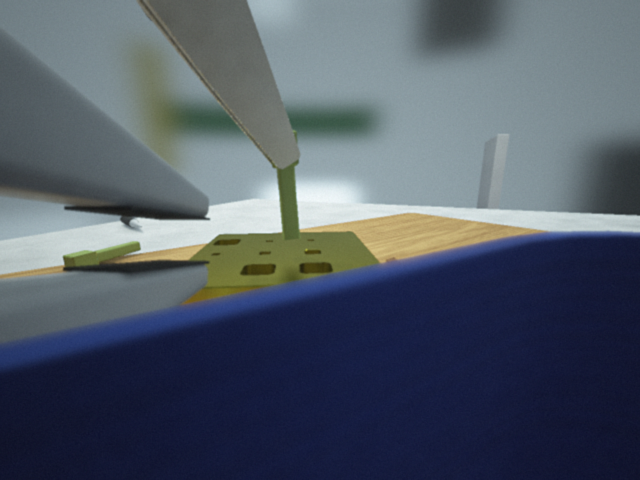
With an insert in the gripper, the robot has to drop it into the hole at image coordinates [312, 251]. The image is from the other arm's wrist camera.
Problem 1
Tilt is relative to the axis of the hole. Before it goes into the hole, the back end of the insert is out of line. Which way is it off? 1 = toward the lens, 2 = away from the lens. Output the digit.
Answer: 2
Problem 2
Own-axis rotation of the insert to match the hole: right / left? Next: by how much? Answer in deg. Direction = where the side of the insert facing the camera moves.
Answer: Hard to tell from this view: somewhere between 36° left and 7° left. A closer look or another angle would help.
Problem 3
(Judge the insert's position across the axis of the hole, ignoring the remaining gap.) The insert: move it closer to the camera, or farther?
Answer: Farther
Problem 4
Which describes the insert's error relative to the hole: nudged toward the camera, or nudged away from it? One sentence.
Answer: It's nudged toward the camera.
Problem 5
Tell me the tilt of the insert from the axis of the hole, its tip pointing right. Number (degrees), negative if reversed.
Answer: 3
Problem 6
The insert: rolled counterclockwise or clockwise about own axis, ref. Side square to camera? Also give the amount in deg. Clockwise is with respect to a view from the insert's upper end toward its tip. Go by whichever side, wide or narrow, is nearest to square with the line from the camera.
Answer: Hard to tell from this view: probably between 11° clockwise and 19° counterclockwise. I'd look again from closer, or from another side.
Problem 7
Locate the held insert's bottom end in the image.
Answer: [291, 238]
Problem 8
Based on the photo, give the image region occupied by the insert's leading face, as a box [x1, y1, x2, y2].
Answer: [282, 236, 301, 240]
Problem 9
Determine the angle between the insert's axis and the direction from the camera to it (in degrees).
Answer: 83
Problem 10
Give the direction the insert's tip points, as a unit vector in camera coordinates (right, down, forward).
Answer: [0.07, 0.99, 0.13]
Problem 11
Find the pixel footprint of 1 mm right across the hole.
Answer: 1.5
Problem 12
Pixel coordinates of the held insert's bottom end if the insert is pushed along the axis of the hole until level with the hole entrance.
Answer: [291, 256]
